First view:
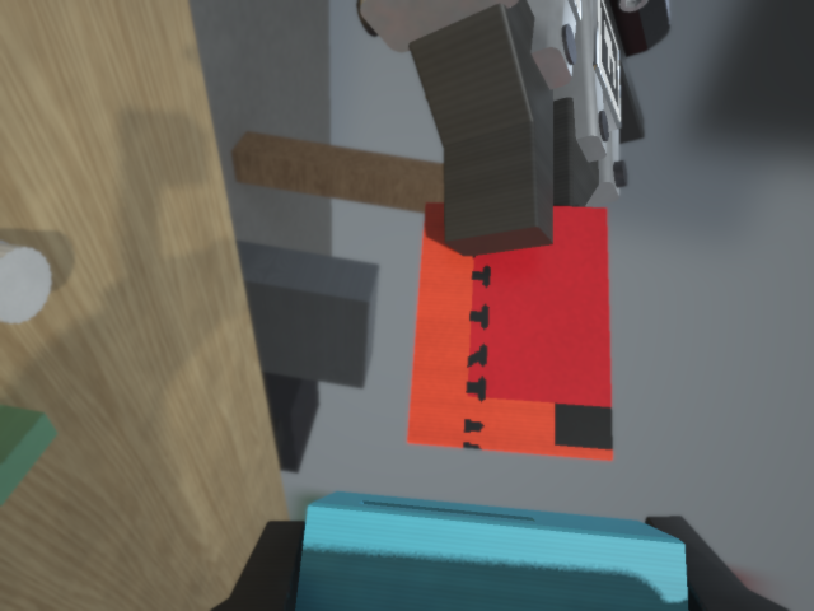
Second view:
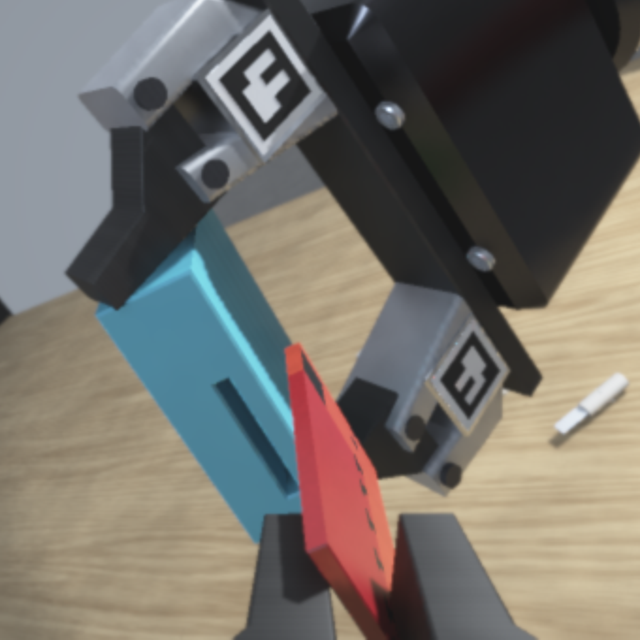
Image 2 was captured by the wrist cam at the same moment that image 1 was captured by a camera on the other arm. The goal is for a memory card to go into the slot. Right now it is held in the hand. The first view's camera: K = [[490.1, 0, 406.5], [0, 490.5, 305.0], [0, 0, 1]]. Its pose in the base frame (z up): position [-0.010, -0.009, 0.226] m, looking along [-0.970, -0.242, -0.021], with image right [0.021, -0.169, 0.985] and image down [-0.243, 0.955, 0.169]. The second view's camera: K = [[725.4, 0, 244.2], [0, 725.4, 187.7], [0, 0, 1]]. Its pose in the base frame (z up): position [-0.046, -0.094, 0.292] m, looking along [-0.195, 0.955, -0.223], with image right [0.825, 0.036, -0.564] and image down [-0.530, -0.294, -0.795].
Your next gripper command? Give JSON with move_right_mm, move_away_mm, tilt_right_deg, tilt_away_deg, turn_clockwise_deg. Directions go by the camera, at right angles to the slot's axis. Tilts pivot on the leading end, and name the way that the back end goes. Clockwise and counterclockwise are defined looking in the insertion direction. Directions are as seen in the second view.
{"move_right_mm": -10.8, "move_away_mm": 11.8, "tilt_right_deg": 0, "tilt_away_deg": 0, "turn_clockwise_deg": 0}

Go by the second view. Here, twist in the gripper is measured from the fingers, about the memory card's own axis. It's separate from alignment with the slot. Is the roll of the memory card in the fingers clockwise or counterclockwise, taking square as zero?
counterclockwise
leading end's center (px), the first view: [506, 451]
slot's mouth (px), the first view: [445, 510]
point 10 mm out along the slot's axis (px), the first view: [449, 439]
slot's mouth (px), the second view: [259, 440]
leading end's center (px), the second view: [331, 410]
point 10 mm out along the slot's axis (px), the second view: [261, 489]
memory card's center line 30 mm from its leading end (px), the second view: [368, 612]
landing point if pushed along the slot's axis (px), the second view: [324, 370]
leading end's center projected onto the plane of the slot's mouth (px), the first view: [504, 534]

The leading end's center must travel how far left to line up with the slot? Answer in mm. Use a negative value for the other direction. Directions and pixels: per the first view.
7.6
